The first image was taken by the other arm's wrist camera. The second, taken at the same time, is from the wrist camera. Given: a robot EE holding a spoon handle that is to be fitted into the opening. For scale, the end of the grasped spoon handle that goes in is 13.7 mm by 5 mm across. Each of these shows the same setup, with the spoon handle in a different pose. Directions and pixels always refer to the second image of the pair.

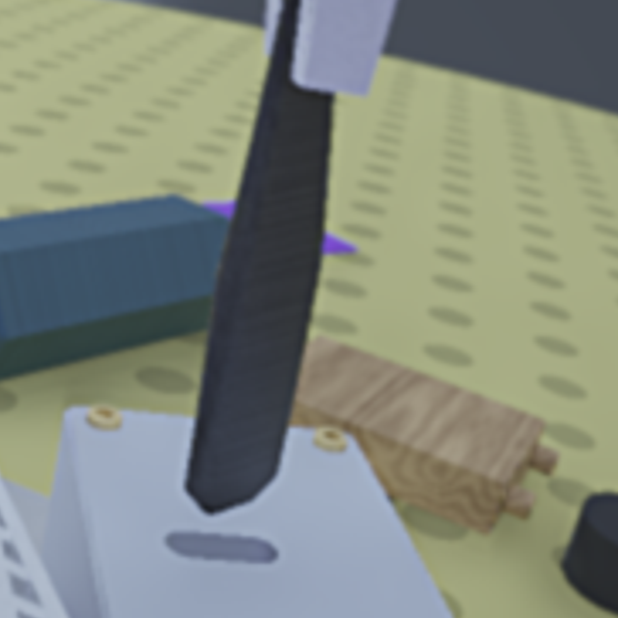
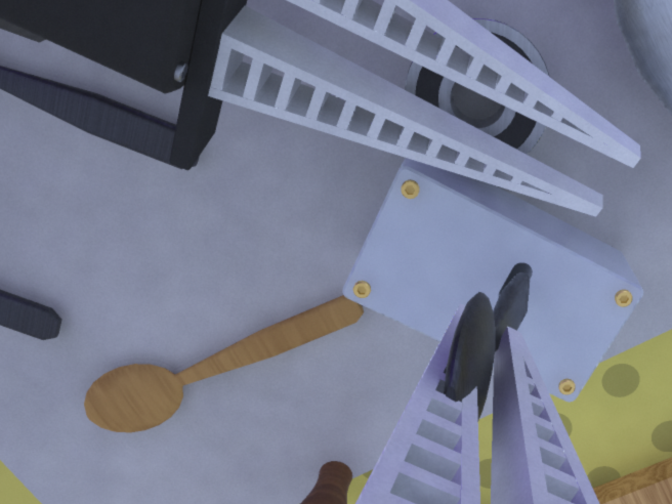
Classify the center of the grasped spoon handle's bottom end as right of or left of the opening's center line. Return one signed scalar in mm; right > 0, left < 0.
+2

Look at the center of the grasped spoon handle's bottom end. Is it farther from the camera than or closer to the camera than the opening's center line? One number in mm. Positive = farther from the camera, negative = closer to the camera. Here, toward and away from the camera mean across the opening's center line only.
+1

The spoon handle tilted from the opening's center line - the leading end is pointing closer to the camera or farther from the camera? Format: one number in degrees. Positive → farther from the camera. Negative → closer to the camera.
+12

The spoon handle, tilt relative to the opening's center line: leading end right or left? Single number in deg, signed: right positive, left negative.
+7

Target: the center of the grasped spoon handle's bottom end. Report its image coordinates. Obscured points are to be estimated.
(521,292)

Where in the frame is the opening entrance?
(515,284)

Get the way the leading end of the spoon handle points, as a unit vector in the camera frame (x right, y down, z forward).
[0.15, -0.22, 0.96]

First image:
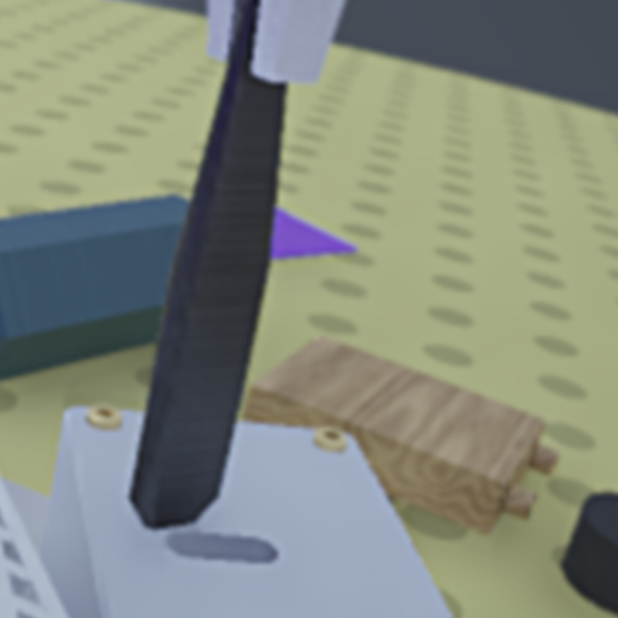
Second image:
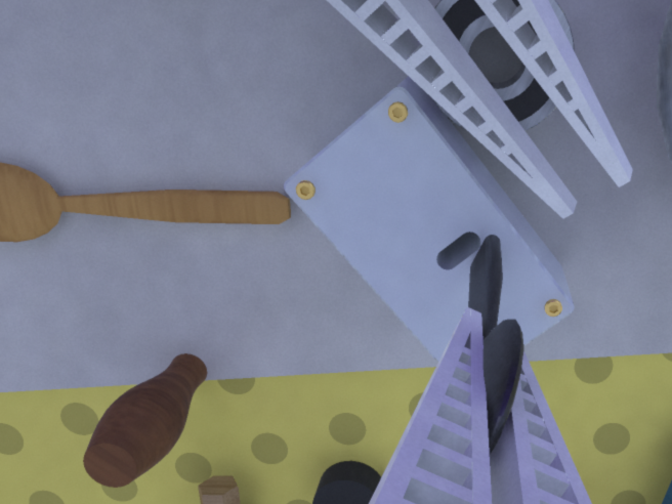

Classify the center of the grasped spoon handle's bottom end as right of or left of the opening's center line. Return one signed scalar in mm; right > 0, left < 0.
+8

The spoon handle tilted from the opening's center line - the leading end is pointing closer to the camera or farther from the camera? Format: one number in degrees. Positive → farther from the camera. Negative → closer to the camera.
0

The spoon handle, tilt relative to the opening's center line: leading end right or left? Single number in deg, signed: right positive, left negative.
0

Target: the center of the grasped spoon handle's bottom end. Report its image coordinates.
(485,251)

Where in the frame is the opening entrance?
(458,251)

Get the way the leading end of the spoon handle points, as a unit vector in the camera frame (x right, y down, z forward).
[0.00, -0.41, 0.91]

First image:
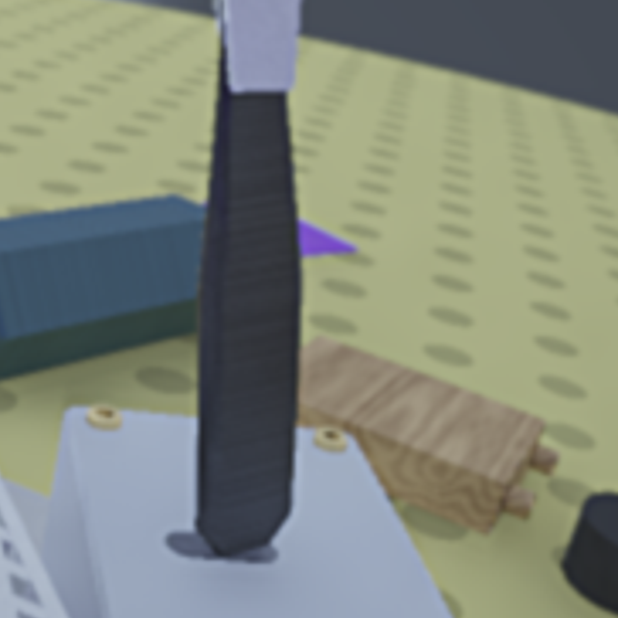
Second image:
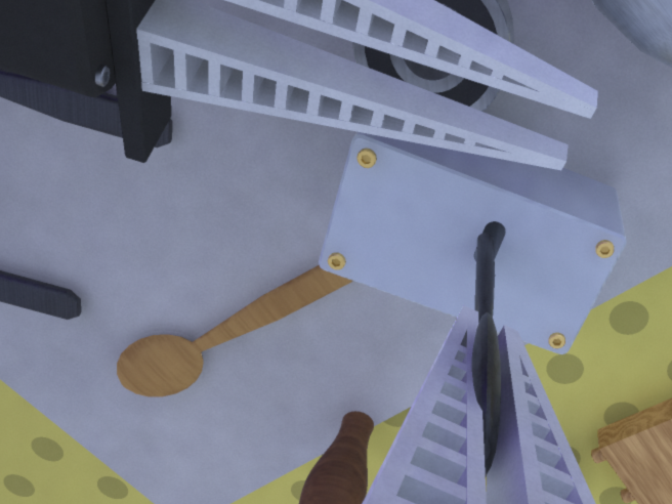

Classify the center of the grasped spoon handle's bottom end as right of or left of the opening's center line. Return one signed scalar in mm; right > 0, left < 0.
-1

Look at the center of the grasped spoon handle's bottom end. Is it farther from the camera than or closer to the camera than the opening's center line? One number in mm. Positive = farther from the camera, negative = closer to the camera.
+2

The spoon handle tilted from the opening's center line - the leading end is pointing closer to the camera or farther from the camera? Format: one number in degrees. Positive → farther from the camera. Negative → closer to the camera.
+10

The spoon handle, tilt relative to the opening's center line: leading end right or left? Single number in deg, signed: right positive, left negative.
-3

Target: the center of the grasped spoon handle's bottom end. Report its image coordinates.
(484,251)

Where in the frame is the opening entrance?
(489,243)

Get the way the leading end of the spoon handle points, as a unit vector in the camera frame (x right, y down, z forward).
[0.00, -0.41, 0.91]

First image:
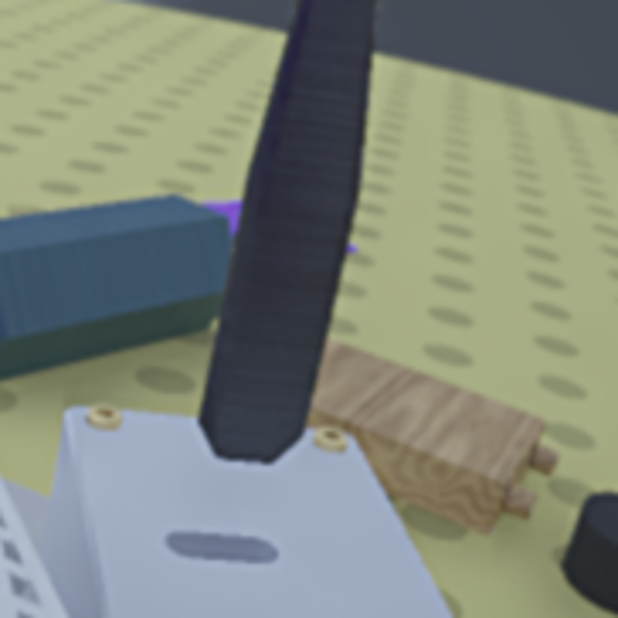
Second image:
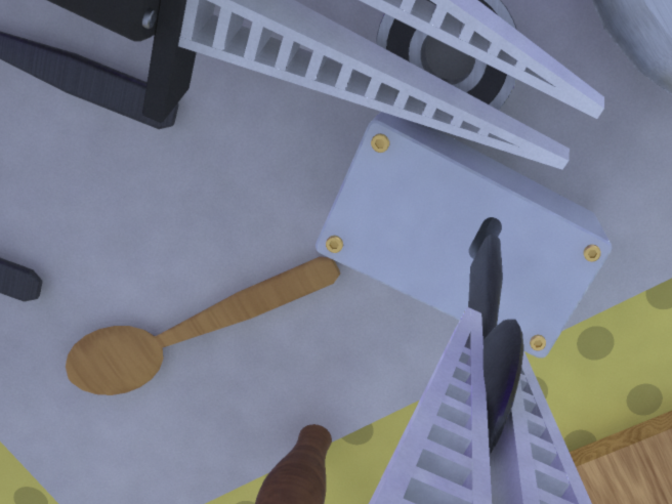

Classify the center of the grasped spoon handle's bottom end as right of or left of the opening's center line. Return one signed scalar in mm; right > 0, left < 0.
0

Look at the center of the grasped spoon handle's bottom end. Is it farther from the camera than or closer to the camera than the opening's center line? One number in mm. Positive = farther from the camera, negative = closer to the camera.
0

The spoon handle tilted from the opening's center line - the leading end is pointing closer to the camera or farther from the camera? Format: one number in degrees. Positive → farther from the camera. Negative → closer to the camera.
0

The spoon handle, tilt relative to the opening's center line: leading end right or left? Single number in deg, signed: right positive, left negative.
0

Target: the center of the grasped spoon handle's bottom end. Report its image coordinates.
(485,251)

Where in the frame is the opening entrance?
(485,239)

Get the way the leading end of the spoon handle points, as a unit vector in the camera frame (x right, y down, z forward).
[0.00, -0.41, 0.91]
